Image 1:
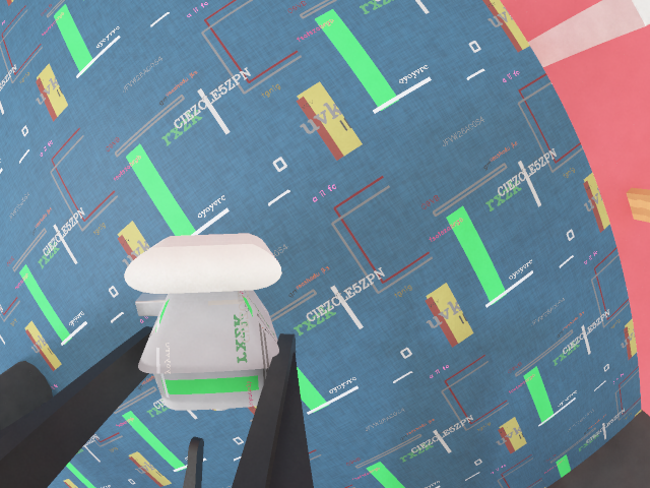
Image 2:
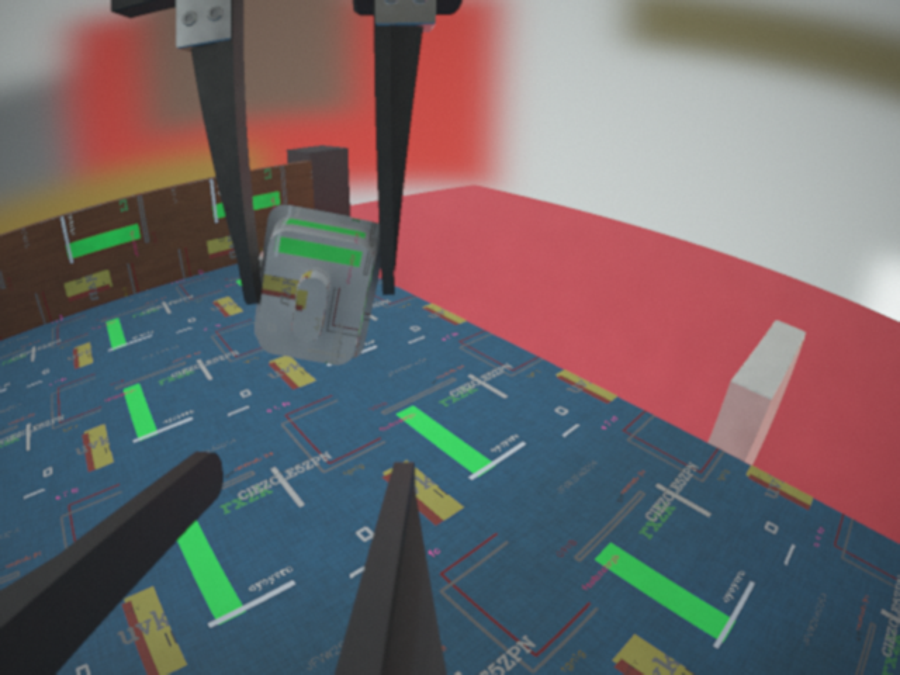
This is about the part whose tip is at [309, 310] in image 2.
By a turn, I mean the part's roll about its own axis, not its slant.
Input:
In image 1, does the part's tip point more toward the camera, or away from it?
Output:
away
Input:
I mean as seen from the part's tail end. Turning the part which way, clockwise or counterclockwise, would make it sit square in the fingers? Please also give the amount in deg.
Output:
15° clockwise
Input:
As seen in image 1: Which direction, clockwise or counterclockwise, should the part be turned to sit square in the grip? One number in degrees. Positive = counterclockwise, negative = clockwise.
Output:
-15
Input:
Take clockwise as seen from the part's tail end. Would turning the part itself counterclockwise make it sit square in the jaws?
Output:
no
